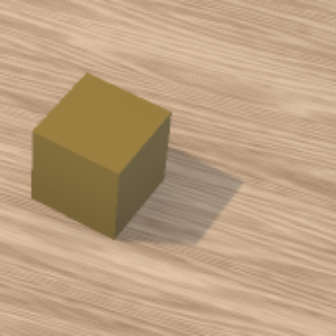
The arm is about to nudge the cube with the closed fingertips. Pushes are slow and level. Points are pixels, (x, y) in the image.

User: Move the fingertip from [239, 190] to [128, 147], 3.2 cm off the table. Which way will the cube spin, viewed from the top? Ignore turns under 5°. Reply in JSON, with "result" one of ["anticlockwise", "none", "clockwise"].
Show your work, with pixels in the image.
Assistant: In the image, it goes mostly left.
The center of mass is at [100, 156]. Projected to the push's height, it's at [101, 138].
The push's line passes through the center of mass.
Pushing left, through the center of mass, slides it with almost no turn.
Answer: {"result": "none"}
